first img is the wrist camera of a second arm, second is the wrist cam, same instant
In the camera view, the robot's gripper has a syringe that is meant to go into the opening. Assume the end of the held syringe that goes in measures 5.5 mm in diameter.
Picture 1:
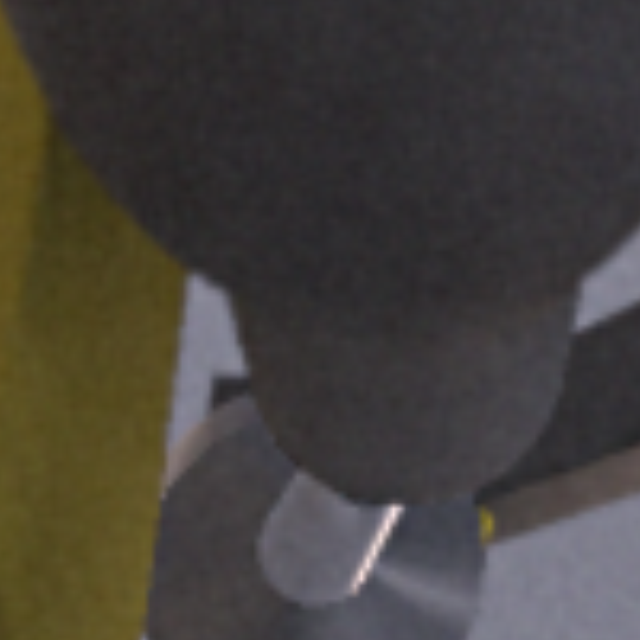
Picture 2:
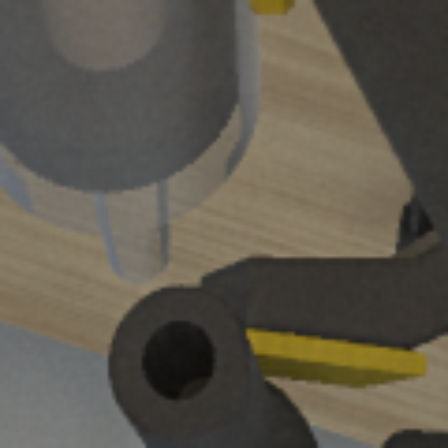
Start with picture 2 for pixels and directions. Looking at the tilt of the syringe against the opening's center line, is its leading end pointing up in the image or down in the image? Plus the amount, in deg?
7.3° down

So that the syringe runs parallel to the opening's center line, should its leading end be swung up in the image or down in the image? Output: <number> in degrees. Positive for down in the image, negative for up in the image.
-7.3

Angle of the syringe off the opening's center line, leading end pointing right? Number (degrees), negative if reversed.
-3.8

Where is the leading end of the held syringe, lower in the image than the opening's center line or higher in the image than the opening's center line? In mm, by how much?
1.7 mm higher

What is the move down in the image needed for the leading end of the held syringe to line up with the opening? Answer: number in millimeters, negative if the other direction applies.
1.7
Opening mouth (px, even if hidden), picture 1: x=407, y=346
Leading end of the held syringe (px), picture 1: x=370, y=457
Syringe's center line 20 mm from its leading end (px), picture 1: x=319, y=541
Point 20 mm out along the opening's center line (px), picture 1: x=409, y=434
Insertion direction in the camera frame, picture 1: [0.09, -0.35, -0.93]
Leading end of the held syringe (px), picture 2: x=139, y=250
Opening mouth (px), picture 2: x=178, y=360
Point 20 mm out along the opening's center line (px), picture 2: x=147, y=299
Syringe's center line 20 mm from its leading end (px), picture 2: x=121, y=124
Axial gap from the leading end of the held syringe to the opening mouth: 26.5 mm
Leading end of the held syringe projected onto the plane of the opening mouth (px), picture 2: x=181, y=337
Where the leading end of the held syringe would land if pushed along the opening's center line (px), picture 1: x=359, y=345
